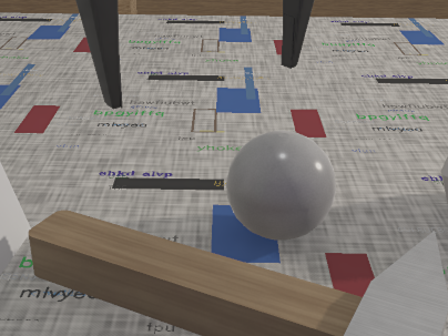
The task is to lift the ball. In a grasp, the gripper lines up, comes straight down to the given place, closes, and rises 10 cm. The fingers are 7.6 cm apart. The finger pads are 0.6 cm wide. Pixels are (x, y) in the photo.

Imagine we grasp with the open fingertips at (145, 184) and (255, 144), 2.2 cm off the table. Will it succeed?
No.
